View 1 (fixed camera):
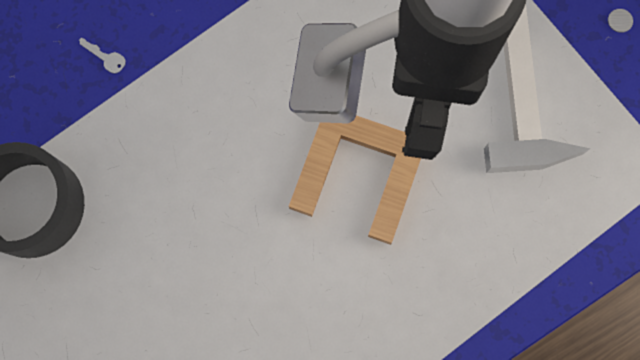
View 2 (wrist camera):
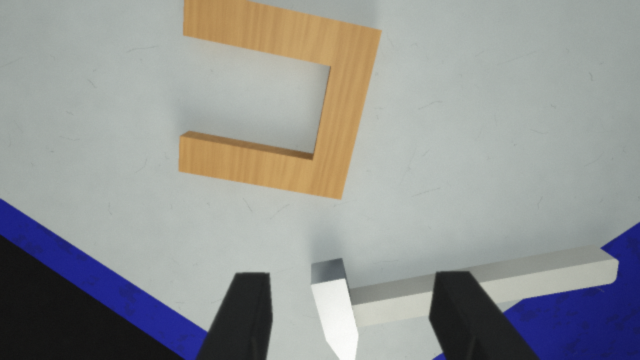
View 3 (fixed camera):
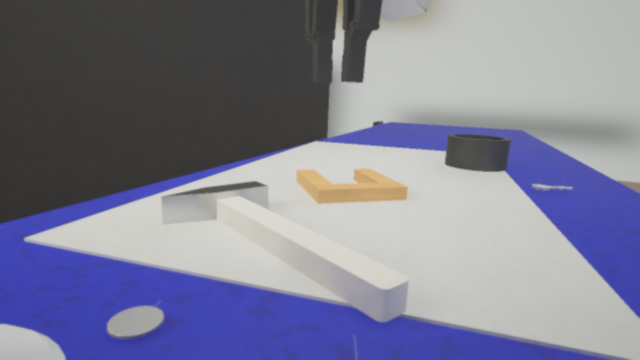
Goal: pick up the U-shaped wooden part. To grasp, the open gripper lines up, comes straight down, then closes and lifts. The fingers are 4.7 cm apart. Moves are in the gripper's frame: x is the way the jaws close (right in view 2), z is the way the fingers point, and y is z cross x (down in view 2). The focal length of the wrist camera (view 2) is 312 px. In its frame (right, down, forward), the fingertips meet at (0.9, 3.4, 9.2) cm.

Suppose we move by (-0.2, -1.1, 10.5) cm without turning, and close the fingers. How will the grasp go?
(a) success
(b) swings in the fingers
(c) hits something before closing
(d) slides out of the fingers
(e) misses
c

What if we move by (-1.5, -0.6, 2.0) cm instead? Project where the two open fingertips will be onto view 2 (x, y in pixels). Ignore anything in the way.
(236, 241) and (372, 240)
